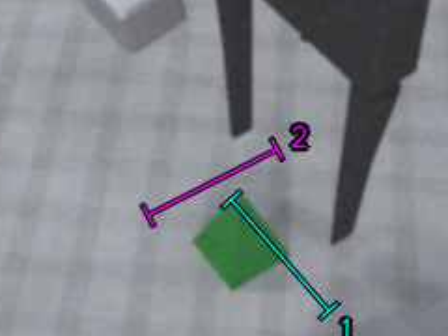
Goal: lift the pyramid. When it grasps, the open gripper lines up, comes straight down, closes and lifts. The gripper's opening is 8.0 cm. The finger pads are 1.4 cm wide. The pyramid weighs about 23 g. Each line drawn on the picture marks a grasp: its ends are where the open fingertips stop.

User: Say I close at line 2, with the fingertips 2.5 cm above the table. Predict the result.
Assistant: The fingers miss it, and close on air.
